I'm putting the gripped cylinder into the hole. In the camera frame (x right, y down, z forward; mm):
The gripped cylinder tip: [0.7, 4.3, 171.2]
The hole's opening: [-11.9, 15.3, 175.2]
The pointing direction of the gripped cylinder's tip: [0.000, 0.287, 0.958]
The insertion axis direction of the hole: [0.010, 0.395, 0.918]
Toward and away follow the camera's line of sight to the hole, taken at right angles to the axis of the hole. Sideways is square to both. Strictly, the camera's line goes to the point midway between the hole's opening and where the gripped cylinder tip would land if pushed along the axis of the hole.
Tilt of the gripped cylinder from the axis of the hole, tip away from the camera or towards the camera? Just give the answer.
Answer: away
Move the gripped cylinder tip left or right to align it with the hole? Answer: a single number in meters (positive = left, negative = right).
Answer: +0.0136
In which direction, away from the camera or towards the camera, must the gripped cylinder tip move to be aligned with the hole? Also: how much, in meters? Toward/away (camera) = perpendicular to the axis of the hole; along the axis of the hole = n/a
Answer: 0.0070 m towards
